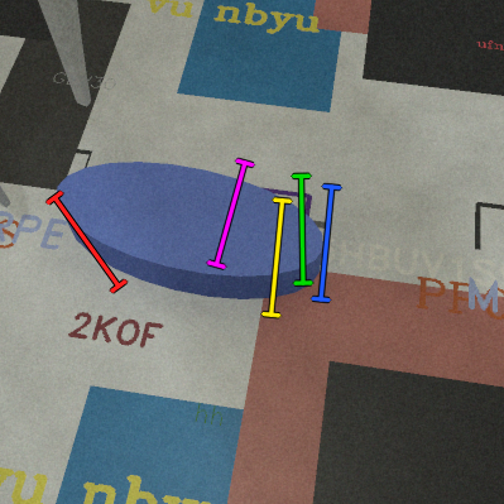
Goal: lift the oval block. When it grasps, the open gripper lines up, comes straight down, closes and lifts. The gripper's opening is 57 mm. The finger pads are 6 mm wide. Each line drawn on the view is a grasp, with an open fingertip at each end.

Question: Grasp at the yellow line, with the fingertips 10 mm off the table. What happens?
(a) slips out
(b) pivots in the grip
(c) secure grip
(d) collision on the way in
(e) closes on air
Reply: c
